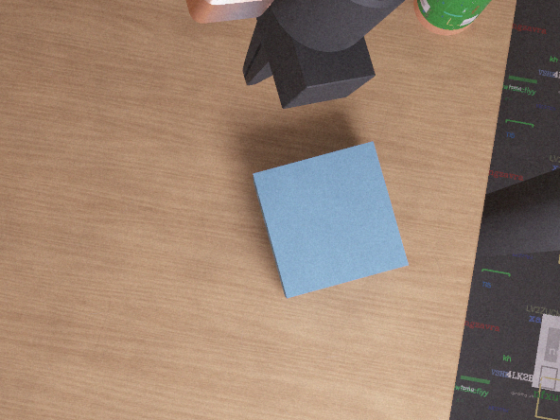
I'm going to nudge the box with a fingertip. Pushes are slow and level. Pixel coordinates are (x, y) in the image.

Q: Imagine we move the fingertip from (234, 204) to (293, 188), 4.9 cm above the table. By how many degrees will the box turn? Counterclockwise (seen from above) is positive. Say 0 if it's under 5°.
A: -17
